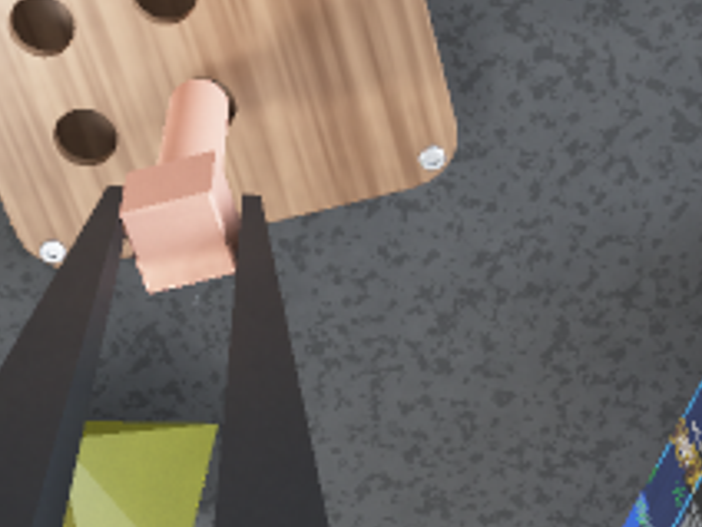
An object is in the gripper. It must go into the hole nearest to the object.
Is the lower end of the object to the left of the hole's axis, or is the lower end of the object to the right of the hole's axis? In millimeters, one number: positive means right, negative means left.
-1
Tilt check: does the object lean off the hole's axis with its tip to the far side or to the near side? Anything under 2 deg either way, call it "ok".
ok
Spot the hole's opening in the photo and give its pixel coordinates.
(203, 107)
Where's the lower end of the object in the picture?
(199, 103)
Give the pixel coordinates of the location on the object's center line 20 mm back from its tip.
(191, 156)
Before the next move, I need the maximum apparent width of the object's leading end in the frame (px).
43
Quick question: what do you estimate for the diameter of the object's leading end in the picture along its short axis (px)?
39
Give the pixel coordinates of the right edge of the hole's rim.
(235, 112)
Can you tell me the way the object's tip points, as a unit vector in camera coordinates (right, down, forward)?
[-0.01, -0.45, 0.89]
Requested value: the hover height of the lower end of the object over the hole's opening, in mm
2
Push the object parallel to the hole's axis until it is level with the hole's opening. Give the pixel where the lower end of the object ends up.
(200, 97)
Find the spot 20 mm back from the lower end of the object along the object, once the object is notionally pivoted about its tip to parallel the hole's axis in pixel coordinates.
(190, 156)
